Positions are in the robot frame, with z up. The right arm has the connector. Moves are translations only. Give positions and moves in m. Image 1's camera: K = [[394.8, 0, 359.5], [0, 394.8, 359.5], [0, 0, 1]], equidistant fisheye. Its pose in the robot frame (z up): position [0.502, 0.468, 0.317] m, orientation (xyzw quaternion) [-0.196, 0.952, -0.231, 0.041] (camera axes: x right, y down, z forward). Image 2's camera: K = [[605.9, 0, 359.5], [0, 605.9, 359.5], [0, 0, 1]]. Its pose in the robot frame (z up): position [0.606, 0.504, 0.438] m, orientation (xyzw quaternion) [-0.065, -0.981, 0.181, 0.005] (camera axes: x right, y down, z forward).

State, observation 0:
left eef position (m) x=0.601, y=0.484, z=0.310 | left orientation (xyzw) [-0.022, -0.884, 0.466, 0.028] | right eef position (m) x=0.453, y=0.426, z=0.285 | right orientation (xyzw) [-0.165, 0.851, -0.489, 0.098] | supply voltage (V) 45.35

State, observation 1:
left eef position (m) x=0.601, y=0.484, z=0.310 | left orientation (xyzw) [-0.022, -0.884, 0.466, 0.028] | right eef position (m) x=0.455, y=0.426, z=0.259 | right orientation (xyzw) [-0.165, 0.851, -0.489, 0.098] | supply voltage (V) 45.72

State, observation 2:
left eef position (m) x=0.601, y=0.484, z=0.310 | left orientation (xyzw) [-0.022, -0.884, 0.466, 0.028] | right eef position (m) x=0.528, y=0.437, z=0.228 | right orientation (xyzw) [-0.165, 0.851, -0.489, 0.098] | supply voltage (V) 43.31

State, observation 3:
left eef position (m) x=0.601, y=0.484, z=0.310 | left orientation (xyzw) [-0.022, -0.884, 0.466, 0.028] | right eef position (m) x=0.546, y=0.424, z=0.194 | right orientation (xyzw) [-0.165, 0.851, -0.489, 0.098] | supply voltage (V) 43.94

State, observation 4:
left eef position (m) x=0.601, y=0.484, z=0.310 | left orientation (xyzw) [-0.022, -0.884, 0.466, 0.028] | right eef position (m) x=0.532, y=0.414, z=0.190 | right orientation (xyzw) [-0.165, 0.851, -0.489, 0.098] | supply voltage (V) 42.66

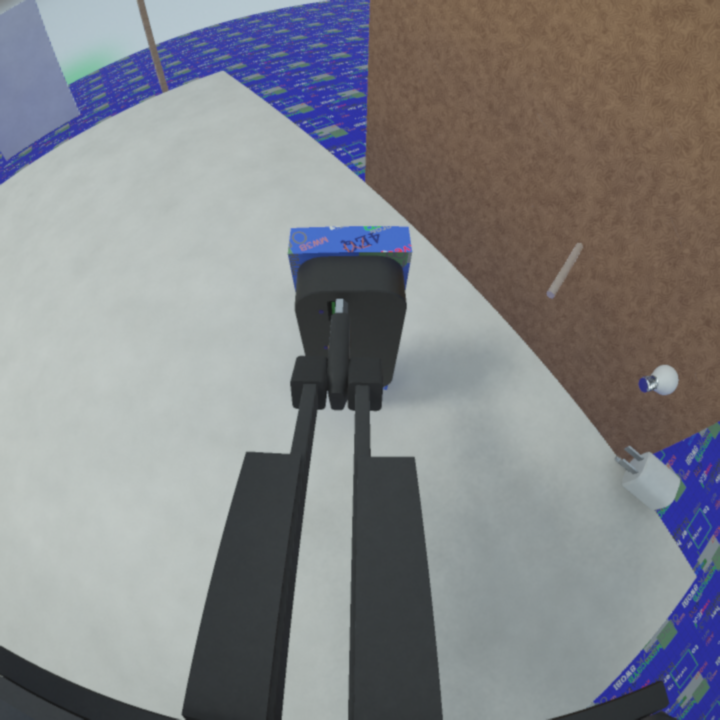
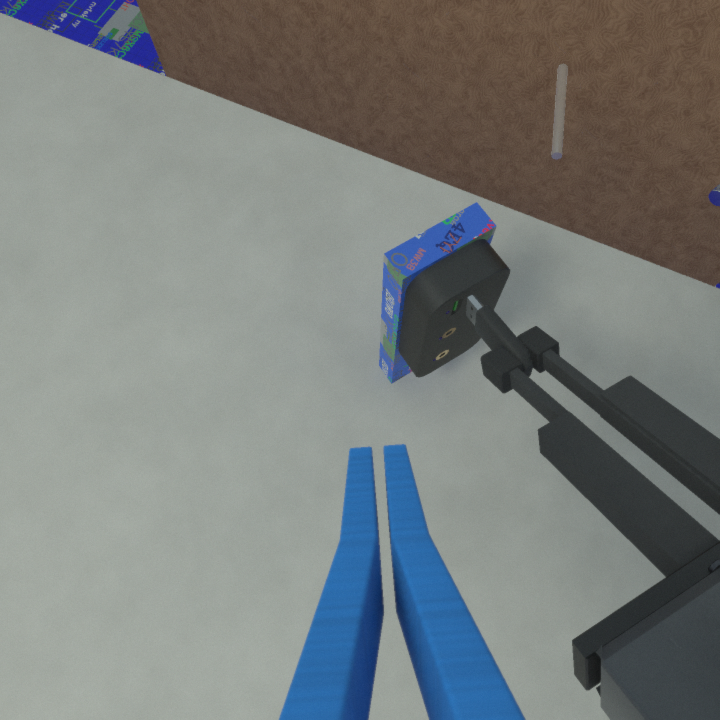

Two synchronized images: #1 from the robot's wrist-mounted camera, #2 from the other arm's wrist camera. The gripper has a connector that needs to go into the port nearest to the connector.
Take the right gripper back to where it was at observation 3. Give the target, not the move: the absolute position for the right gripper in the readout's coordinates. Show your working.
Now at x=0.532, y=0.414, z=0.190
Move by x=0.014, y=0.010, z=0.004
x: 0.532 + 0.014 = 0.546
y: 0.414 + 0.010 = 0.424
z: 0.190 + 0.004 = 0.194
Answer: x=0.546, y=0.424, z=0.194
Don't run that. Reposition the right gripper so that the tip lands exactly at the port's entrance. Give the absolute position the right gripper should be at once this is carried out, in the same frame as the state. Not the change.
x=0.537, y=0.412, z=0.184
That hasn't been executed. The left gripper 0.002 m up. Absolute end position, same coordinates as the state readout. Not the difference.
x=0.601, y=0.484, z=0.312
